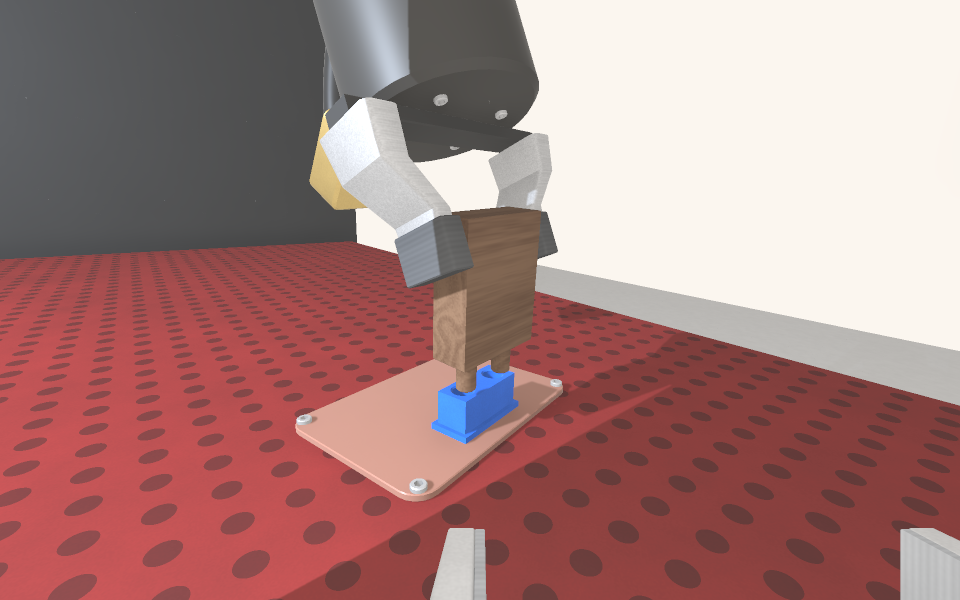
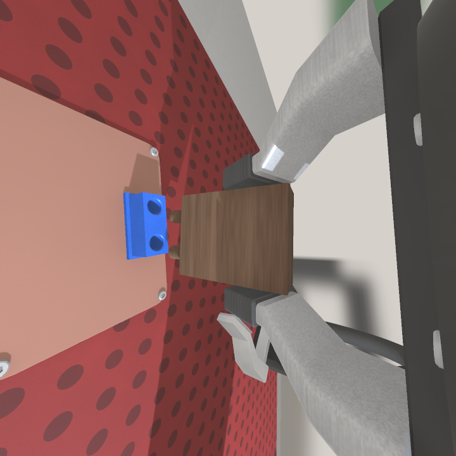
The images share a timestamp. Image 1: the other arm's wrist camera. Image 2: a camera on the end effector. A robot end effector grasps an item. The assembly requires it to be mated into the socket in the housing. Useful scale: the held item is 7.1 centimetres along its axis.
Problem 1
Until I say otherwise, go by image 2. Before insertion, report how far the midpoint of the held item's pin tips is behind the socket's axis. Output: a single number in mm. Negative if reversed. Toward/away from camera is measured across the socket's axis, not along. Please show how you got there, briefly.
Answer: Image 2: tip at (173, 234), socket at (156, 224)
Image 1: tip at (483, 378), socket at (478, 381)
Let g be the gap along the axis, d the offset away from image 2's camera, and s the offset downward in image 2
s ≈ 6.9 mm
In image 2 it looks 9.4 mm out along the axis: 0.57 g + 0.82 d - 0.05 s = 9.4
In image 1 it looks 1.3 mm out along the axis: 0.9 g - 0.24 d - 0.35 s = 1.3
Solving: g = 6.2 mm, d = 7.6 mm
Answer: 7.6
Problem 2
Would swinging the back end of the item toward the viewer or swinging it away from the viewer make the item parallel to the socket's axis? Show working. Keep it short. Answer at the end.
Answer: Tip at (173, 234)
50 mm back along its center line: (245, 236)
If it were straight, that would be at (243, 231)
The difference has a component of 2.1 px away from the viewer
At about 0.89 px/mm, that's 2.1 / 0.89 = 2.4 mm
Its back end leans asin(2.4 / 50) = 3° that way, so its tip points toward the viewer
Answer: toward
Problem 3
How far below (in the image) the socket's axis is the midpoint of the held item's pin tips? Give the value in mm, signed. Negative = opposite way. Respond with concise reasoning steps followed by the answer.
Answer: Tip at (173, 234), socket at (156, 224)
Gap along the axis ≈ 6.2 mm
Pushed straight in, it lands at (167, 234)
Its miss has a component of 10.6 px toward the bottom of the picture
Scale that way ≈ 1.54 px/mm
Offset = 10.6 / 1.54 = 6.9 mm
Answer: 6.9
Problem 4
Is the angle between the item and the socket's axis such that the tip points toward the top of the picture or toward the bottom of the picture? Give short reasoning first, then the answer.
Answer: Tip at (173, 234)
50 mm back along its center line: (245, 236)
If it were straight, that would be at (243, 231)
The difference has a component of 5.6 px toward the bottom of the picture
At about 2.03 px/mm, that's 5.6 / 2.03 = 2.8 mm
Its back end leans asin(2.8 / 50) = 3° that way, so its tip points toward the top of the picture
Answer: up
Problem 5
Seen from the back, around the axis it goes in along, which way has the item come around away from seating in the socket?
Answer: Clockwise
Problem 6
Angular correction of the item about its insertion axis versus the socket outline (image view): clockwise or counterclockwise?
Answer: counterclockwise
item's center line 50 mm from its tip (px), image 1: (488, 266)
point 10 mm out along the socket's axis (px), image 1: (478, 361)
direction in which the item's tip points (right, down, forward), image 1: [-0.04, 0.95, 0.32]
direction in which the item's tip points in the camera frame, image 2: [-0.88, -0.01, 0.48]
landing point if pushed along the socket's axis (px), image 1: (483, 391)
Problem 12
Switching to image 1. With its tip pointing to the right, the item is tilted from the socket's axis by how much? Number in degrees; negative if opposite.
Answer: -1
